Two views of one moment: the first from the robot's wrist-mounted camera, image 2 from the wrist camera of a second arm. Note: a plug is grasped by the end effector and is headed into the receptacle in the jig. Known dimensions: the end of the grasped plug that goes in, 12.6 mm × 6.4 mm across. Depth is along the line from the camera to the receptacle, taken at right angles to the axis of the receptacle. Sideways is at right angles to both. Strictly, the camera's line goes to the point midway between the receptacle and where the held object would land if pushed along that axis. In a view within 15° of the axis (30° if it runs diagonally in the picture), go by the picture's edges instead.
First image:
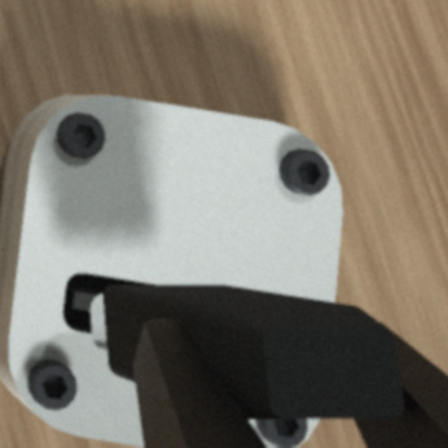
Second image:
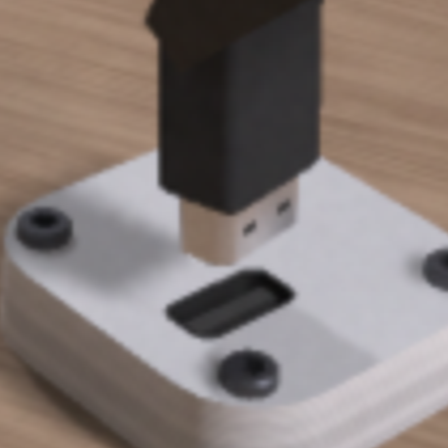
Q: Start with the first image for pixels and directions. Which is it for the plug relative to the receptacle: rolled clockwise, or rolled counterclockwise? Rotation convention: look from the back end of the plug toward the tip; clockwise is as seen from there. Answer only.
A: Counterclockwise
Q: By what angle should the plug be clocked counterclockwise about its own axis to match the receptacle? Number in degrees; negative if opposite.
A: -9
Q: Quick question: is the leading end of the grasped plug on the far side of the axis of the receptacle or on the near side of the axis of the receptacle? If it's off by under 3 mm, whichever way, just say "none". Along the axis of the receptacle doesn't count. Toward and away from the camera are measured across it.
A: none
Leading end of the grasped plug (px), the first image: (145, 322)
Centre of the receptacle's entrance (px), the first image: (117, 308)
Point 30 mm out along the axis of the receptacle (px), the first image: (249, 374)
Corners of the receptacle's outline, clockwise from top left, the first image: (67, 269), (174, 287), (168, 346), (60, 328)
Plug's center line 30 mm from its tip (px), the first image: (298, 363)
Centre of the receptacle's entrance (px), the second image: (230, 302)
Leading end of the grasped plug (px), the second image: (238, 235)
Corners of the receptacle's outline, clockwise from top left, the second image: (155, 310), (255, 262), (305, 295), (204, 345)
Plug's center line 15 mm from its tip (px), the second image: (240, 89)
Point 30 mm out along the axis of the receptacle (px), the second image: (256, 22)
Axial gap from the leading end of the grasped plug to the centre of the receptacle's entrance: 7.4 mm
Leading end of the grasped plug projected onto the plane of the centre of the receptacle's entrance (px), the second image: (232, 302)
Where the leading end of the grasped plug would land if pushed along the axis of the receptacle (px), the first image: (118, 309)
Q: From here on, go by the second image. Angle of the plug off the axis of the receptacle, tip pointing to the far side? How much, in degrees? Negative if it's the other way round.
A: -4
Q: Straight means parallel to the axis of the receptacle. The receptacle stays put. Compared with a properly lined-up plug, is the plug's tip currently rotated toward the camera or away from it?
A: The tip is rotated 4° toward the camera.
